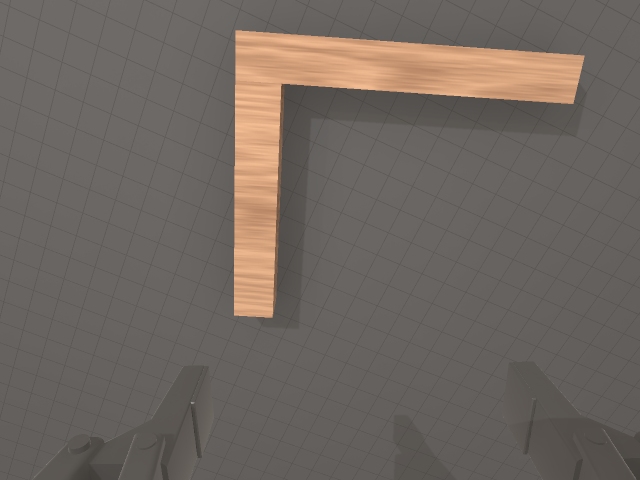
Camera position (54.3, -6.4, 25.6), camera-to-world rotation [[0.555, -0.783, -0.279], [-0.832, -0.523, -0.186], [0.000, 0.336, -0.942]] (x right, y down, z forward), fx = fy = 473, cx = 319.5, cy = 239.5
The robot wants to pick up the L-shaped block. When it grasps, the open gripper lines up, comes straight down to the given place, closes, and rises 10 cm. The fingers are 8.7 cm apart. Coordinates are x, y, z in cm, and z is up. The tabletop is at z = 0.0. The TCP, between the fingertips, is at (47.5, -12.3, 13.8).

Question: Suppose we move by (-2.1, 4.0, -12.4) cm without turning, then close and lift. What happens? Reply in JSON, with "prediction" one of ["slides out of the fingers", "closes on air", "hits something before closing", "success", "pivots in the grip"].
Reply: {"prediction": "success"}

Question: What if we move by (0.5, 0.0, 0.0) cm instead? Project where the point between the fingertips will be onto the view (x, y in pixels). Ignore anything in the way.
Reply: (368, 377)

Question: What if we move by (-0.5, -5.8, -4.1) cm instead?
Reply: (461, 401)

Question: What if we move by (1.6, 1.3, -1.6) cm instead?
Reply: (349, 301)

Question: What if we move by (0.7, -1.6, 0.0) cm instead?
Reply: (414, 399)
